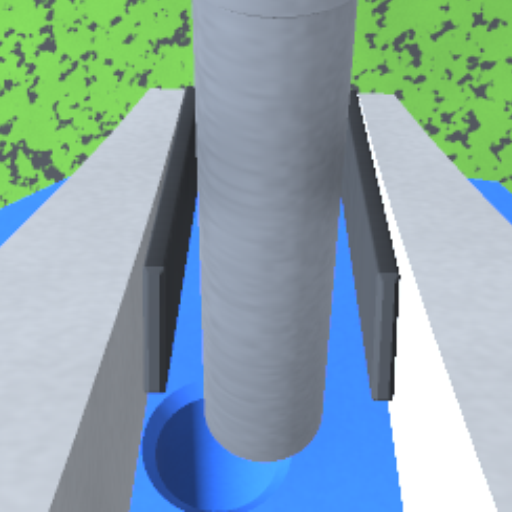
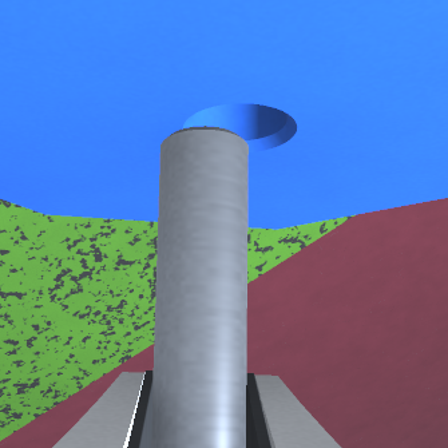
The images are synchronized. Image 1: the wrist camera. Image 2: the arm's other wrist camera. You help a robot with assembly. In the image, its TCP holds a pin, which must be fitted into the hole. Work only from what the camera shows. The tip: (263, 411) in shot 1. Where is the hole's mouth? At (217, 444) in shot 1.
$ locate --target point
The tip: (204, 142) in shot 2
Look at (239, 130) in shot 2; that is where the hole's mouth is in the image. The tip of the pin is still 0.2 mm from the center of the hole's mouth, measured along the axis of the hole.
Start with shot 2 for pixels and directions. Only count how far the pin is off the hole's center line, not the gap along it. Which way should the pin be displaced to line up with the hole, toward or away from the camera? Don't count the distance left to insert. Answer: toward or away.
toward

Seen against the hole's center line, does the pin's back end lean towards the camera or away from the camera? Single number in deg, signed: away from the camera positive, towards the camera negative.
0

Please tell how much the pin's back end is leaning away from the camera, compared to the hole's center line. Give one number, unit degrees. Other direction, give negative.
0

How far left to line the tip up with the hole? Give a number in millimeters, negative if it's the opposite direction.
-4.9

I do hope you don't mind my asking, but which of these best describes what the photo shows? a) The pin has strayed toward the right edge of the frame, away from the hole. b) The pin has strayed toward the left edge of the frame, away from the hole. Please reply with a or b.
b
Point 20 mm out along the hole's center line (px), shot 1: (214, 326)
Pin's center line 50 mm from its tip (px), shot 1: (273, 53)
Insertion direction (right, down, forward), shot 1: [0.00, 0.79, 0.62]
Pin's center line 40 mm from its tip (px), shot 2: (198, 425)
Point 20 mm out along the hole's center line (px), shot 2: (238, 271)
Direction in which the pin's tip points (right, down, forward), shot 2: [0.03, -0.98, 0.17]
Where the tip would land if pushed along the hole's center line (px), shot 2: (204, 141)
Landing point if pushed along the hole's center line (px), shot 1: (263, 412)
